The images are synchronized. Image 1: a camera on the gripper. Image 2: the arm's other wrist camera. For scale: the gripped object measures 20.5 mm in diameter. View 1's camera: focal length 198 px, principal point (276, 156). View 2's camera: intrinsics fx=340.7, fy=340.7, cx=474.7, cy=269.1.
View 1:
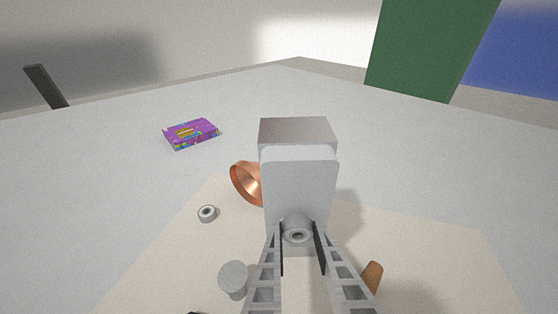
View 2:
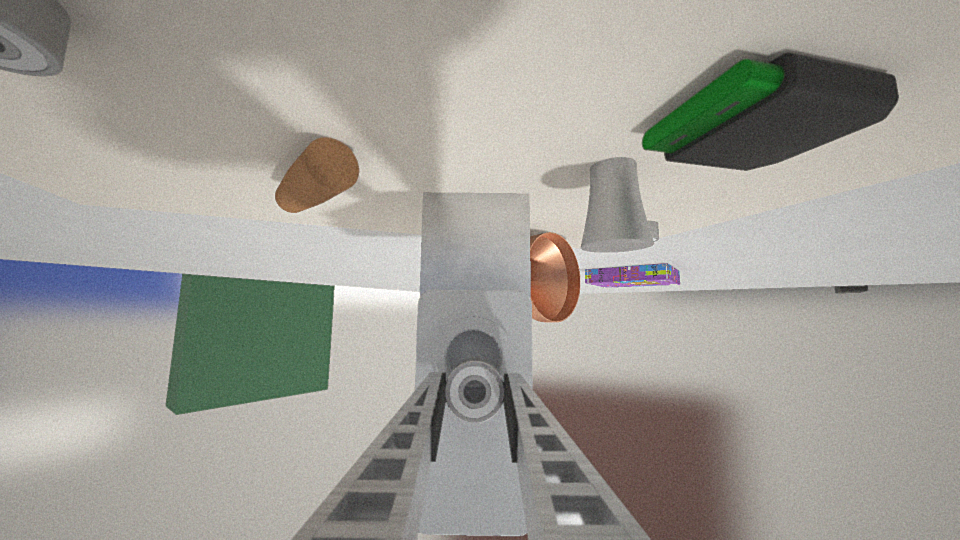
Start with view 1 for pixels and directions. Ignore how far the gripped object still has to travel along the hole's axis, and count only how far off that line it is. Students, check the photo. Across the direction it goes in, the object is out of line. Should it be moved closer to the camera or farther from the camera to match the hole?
Farther
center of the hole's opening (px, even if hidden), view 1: (296, 229)
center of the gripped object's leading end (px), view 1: (296, 222)
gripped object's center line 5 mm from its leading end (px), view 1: (297, 229)
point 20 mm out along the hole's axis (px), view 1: (299, 257)
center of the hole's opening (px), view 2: (473, 358)
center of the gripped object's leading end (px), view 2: (474, 386)
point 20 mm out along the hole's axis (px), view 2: (473, 366)
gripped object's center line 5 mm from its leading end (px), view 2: (474, 389)
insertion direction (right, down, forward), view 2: [0.00, 0.13, 0.99]
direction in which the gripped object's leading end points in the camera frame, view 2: [0.00, 0.13, 0.99]
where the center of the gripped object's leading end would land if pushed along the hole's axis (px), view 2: (474, 385)
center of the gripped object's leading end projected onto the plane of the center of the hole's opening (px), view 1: (296, 221)
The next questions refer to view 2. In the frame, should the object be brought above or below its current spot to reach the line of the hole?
Above
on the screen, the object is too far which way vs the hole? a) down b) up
a
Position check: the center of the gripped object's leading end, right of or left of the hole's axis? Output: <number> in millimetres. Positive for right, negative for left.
+0.5
